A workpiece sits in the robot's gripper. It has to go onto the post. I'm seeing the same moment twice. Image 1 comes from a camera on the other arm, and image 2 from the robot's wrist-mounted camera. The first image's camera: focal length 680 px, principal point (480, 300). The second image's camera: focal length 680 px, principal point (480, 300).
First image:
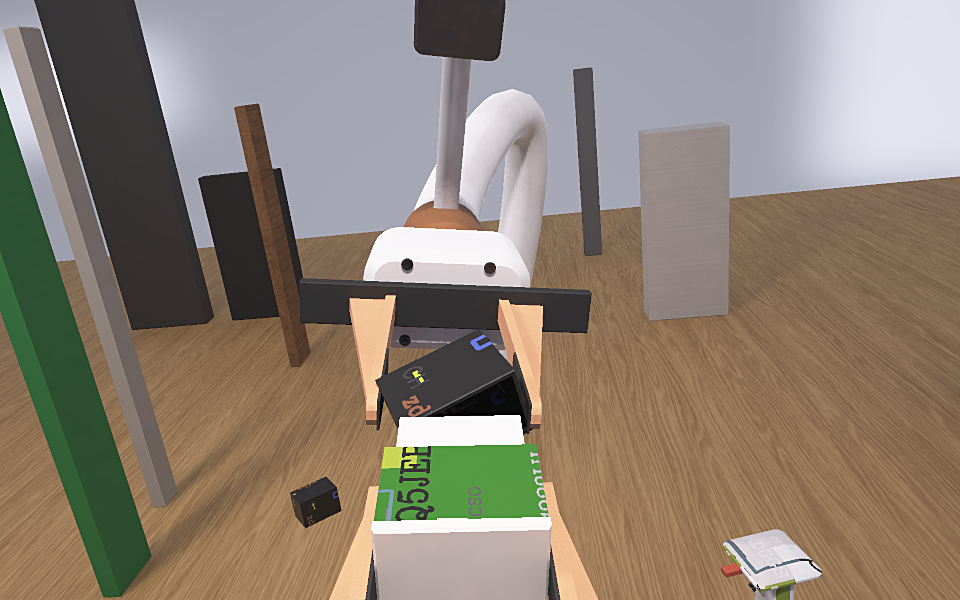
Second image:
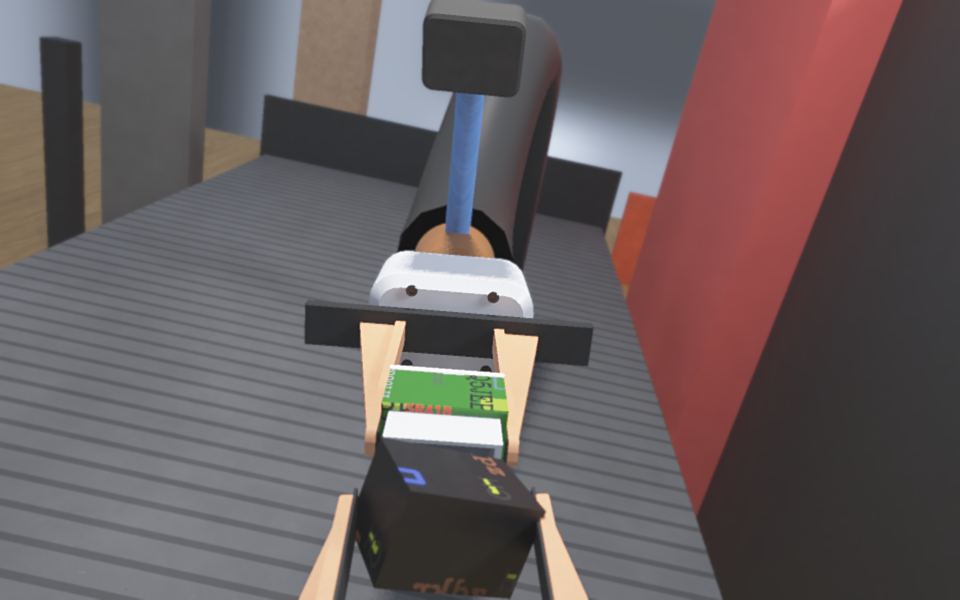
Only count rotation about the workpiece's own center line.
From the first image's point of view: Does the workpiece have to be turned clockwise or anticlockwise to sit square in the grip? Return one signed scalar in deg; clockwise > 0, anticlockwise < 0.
21

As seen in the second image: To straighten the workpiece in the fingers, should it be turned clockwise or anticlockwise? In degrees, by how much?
21° anticlockwise

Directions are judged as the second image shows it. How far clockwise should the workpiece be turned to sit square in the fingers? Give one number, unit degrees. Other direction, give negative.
-21
